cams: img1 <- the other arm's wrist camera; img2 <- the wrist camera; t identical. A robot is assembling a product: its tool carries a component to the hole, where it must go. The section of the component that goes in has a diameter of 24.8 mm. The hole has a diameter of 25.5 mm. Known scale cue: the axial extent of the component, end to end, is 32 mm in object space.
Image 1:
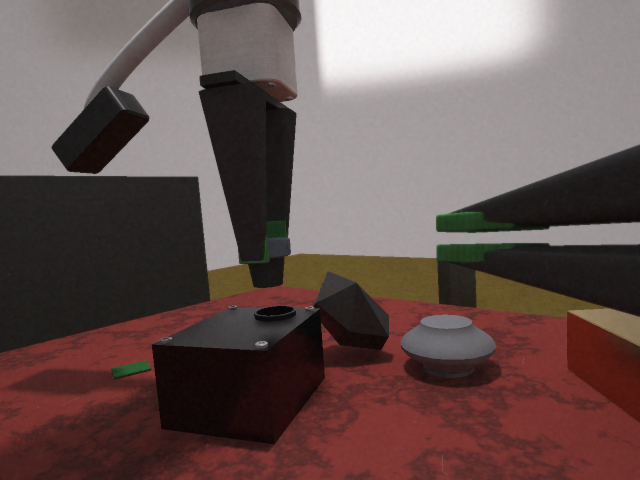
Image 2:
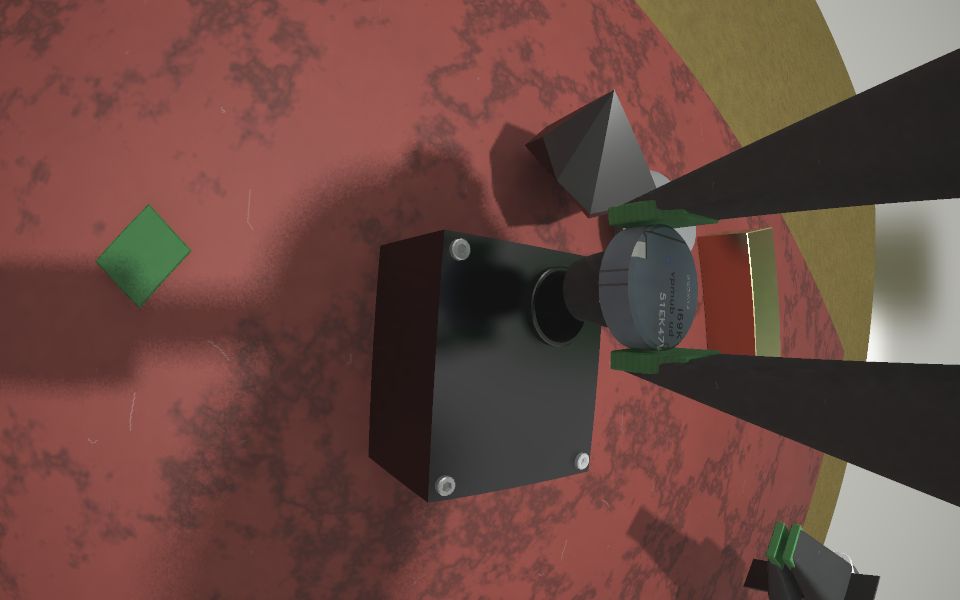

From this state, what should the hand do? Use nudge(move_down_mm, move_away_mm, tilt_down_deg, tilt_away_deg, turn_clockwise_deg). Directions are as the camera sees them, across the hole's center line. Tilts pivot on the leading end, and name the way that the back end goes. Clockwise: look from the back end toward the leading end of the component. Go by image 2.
nudge(5.6, 5.8, 1, 0, 0)
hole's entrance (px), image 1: (275, 310)
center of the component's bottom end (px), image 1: (268, 285)
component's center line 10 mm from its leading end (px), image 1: (267, 270)
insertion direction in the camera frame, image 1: [0.07, 0.99, 0.10]
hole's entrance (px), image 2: (562, 306)
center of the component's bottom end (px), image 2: (585, 289)
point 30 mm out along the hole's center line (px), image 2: (629, 307)
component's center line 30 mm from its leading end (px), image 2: (664, 287)
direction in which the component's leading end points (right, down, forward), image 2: [-0.56, 0.01, 0.83]
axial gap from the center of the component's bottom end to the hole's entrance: 16.6 mm
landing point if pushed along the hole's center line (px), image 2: (550, 290)
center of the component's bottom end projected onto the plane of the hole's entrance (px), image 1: (270, 308)

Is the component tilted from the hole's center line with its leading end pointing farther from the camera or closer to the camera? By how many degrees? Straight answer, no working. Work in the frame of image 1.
closer, 1°
